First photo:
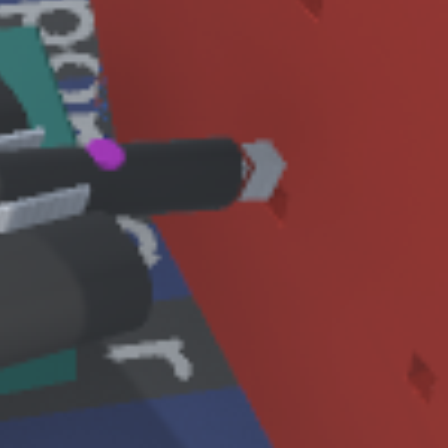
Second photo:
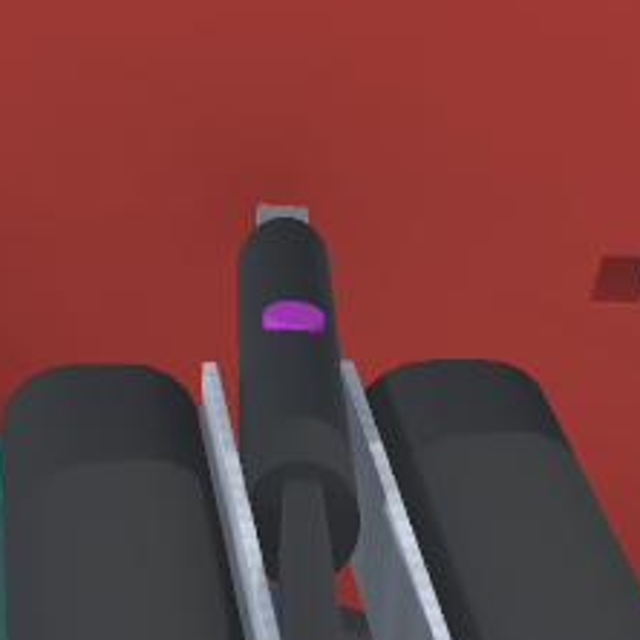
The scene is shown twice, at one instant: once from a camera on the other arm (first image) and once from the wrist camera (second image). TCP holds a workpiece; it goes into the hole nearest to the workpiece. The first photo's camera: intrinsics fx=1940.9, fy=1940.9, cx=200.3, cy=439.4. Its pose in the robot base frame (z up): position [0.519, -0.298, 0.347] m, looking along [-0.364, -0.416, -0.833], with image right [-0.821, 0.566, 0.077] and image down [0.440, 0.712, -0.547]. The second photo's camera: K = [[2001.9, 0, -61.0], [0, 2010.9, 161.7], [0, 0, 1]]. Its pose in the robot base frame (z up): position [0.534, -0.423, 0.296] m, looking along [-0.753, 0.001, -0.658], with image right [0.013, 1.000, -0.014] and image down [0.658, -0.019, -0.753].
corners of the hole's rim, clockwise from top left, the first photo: (268, 172), (287, 196), (282, 226), (263, 202)
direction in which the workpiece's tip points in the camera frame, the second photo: [0.13, -0.37, 0.92]
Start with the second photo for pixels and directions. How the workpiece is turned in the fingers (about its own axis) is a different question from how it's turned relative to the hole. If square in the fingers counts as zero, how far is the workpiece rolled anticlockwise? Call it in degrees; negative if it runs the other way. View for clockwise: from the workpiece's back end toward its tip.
-1.1
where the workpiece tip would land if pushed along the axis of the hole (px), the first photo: (283, 164)
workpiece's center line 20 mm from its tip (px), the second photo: (288, 360)
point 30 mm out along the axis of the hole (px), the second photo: (308, 602)
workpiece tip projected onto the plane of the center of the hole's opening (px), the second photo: (277, 218)
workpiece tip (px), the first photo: (270, 169)
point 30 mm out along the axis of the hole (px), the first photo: (31, 307)
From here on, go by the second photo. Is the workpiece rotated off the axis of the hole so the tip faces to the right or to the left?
right
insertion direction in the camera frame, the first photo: [0.84, -0.41, 0.35]
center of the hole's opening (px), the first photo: (275, 199)
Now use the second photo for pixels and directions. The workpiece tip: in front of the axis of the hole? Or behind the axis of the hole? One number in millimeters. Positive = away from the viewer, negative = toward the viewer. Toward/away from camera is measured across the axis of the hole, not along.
-5.9
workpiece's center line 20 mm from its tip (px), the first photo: (108, 181)
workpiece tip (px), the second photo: (280, 234)
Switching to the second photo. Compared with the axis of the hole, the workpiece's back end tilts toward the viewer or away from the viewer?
toward
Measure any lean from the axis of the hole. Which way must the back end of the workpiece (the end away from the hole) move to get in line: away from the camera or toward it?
Away from the camera
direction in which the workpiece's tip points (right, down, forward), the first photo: [0.82, -0.13, 0.56]
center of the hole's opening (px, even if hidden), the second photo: (265, 277)
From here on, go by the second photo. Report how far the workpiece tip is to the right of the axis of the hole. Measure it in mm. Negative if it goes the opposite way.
1.5
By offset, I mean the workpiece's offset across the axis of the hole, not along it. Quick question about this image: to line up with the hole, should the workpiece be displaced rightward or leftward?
It should be displaced leftward.
